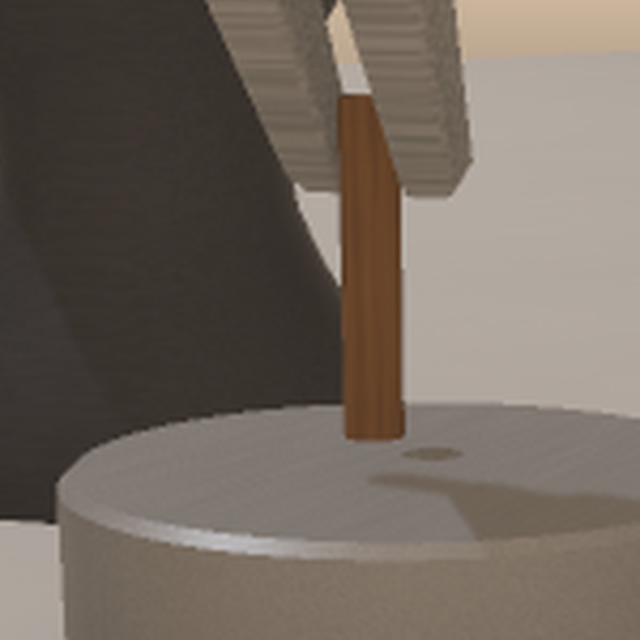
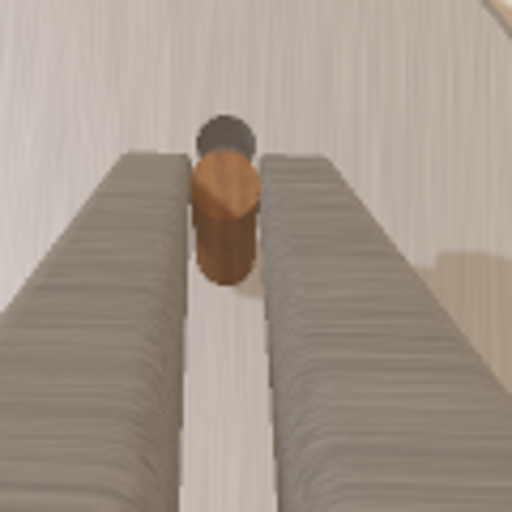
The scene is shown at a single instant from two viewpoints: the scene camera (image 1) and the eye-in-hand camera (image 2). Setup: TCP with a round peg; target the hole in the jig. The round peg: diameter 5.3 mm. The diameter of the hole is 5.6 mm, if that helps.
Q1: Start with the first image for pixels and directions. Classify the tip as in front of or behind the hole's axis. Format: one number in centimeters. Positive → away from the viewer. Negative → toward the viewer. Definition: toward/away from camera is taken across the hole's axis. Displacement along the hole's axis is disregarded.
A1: -1.0
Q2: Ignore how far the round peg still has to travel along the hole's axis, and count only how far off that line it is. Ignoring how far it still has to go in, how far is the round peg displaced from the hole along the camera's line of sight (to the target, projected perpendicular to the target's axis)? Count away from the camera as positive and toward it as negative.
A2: -10 mm
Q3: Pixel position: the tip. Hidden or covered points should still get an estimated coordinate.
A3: (374, 435)
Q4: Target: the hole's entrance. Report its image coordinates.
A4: (433, 454)
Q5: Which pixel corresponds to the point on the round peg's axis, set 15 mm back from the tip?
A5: (371, 265)
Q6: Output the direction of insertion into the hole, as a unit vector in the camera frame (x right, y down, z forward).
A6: [0.00, 0.95, 0.31]
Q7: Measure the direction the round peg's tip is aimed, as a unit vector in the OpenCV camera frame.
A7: [0.00, 0.95, 0.31]
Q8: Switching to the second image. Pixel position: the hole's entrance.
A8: (226, 144)
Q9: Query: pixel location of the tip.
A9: (225, 256)
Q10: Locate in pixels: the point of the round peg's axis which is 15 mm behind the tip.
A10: (224, 222)
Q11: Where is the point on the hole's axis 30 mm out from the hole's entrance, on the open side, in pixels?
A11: (225, 55)
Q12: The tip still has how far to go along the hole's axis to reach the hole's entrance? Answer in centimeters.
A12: 0.4 cm
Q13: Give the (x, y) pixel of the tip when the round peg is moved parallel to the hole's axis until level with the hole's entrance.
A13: (225, 263)
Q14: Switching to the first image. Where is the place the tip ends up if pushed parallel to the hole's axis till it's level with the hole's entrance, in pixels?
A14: (375, 476)
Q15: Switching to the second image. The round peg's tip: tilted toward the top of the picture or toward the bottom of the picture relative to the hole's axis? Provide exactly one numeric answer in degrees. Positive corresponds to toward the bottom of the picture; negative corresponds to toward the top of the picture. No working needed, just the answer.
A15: 0.0
